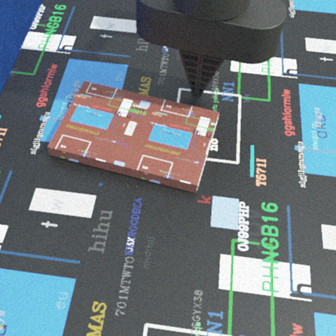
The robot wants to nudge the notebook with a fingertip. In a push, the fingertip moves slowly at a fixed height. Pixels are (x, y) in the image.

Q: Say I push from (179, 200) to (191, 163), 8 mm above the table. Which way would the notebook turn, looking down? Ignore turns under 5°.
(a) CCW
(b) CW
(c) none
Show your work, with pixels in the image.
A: In the image, it goes mostly up.
The center of mass is at (136, 133).
The push's line passes right of the center of mass.
Pushing up, right of the center of mass, turns it counterclockwise.
Answer: a
